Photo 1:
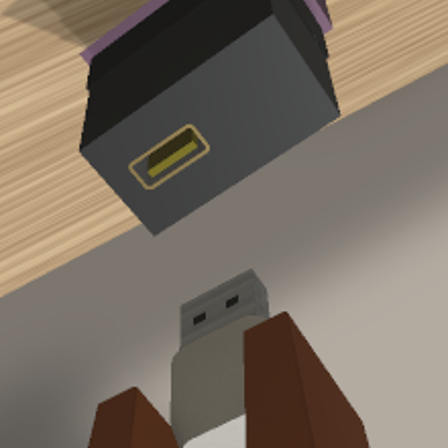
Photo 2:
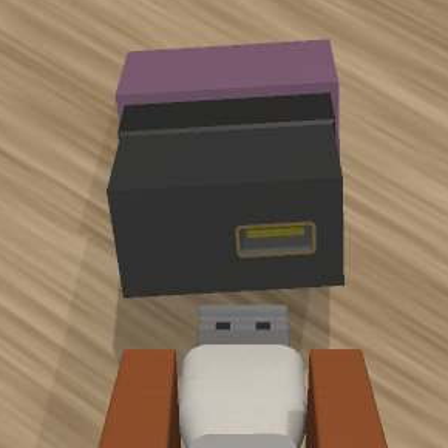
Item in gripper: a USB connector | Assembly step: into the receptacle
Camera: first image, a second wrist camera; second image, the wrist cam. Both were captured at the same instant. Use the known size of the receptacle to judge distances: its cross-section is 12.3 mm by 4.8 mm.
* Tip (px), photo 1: (223, 297)
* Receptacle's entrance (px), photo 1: (169, 157)
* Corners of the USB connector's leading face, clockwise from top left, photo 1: (179, 305), (251, 267), (267, 289), (196, 326)
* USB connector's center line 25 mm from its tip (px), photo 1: (228, 414)
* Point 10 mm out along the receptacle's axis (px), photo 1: (168, 187)
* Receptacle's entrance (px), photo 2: (276, 239)
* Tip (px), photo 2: (243, 318)
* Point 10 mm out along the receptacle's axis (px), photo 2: (277, 268)
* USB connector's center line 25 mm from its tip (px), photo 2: (243, 428)
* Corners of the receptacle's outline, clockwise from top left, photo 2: (238, 228), (311, 224), (312, 250), (240, 254)
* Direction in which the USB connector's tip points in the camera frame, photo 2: [-0.02, -0.60, 0.80]
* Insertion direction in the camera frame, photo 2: [-0.02, -0.60, 0.80]
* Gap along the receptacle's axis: 0.0366 m
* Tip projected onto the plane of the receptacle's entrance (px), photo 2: (243, 203)
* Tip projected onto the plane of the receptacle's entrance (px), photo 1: (217, 172)
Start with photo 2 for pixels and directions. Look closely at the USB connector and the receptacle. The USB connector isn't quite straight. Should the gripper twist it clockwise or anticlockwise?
anticlockwise
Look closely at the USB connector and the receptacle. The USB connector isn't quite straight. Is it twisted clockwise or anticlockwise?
clockwise
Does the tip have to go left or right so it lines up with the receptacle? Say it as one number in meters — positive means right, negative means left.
0.0053
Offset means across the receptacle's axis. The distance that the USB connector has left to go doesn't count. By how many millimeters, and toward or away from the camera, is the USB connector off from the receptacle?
6.8 mm toward the camera.
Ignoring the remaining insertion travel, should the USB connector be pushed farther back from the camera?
Yes.
